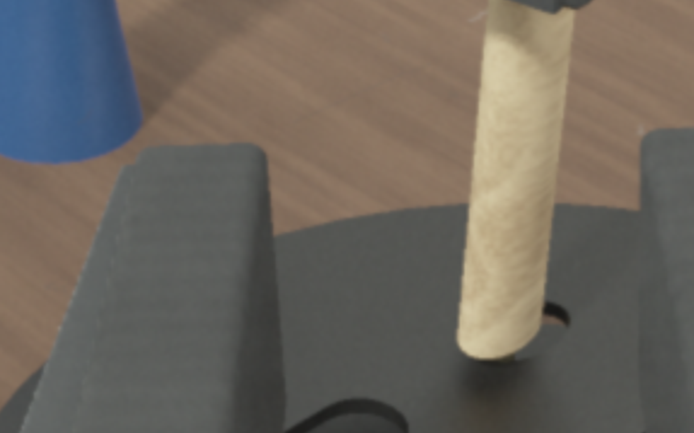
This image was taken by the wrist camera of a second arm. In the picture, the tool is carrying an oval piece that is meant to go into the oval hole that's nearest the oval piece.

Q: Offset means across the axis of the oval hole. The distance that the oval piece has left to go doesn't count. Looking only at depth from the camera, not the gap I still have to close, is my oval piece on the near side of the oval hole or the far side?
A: It's on the near side.
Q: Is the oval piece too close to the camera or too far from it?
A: Too close
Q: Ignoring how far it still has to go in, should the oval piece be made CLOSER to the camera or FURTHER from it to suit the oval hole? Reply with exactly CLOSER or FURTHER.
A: FURTHER
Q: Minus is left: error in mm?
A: -1.8 mm
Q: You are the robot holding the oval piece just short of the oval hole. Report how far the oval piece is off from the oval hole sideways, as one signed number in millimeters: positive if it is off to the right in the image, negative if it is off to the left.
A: -1.8 mm
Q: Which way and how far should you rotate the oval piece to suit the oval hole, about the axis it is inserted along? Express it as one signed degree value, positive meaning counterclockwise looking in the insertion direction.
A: -14°
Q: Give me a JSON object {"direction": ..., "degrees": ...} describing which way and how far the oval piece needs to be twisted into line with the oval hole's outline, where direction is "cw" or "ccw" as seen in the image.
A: {"direction": "cw", "degrees": 14}
